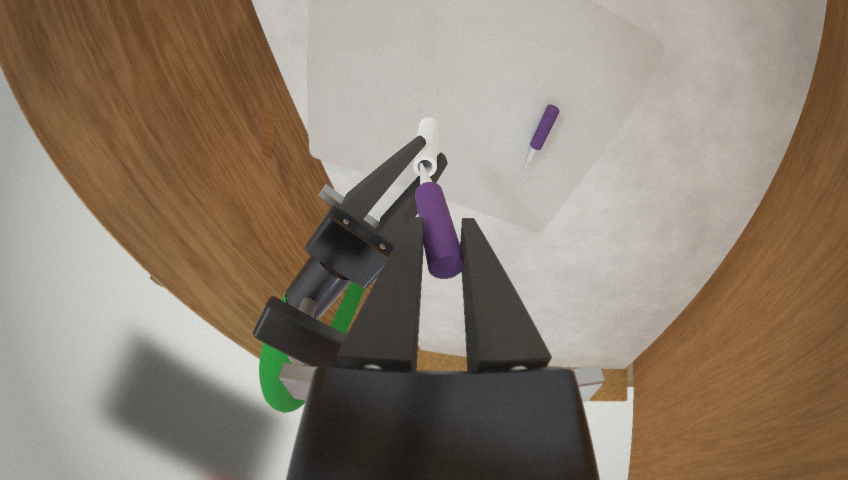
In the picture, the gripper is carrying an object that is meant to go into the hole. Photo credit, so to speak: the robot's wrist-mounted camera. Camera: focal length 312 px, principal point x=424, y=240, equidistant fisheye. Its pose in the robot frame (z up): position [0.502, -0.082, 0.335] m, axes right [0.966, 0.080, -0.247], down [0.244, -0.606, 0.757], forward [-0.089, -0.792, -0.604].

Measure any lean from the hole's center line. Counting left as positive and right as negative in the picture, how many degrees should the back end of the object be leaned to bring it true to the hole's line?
9°
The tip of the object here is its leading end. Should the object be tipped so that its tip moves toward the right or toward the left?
Its tip should move toward the right.
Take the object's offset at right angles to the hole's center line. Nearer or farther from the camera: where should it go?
farther
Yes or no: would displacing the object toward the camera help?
No
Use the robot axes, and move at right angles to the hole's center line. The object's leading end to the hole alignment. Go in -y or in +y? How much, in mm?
-y, 4 mm
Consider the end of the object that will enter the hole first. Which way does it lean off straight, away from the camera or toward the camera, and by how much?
Toward the camera, 3°
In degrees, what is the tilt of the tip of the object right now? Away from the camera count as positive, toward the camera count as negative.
-3°
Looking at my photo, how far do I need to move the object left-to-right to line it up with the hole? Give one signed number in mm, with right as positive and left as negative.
+3 mm
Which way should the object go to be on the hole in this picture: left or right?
right
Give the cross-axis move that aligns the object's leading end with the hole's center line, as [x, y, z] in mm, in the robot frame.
[2.7, -3.8, 0.6]
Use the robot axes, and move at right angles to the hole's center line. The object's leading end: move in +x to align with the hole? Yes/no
yes
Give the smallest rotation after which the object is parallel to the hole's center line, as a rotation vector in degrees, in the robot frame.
[-3, -9, 3]
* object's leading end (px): x=421, y=164
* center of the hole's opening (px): x=425, y=166
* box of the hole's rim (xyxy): [417, 159, 432, 173]
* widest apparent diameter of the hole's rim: 15 px
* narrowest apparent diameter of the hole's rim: 14 px
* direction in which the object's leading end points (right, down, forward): [-0.12, -0.64, 0.76]
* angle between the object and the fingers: 10°
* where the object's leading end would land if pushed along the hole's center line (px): x=421, y=160
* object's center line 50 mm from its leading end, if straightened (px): x=416, y=202
